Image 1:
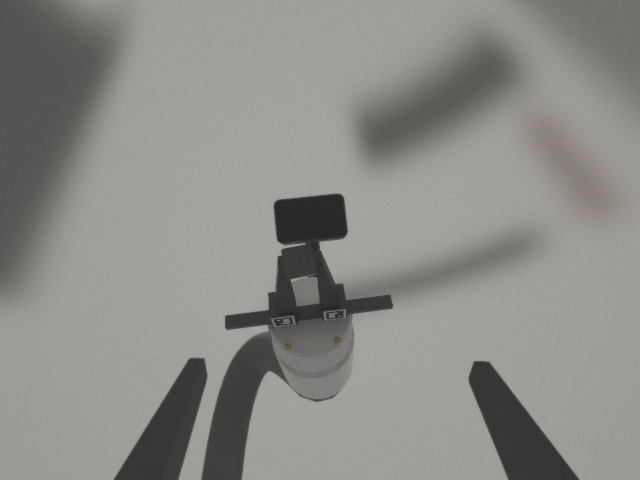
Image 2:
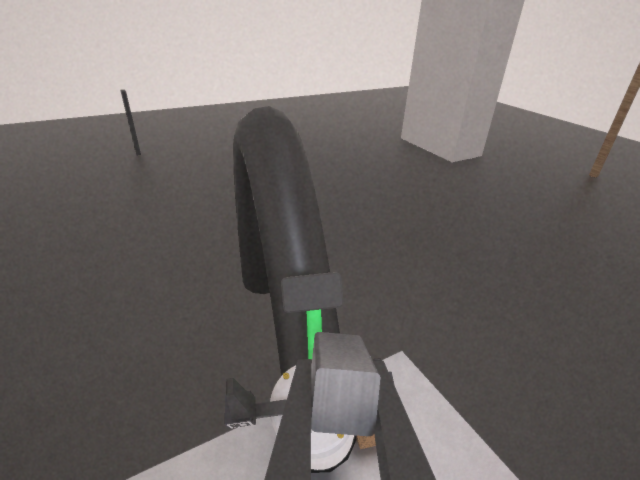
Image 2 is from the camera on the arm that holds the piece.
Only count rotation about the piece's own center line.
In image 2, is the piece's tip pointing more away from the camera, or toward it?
away
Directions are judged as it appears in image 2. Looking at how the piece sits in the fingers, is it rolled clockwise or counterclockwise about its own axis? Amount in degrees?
clockwise, 4°
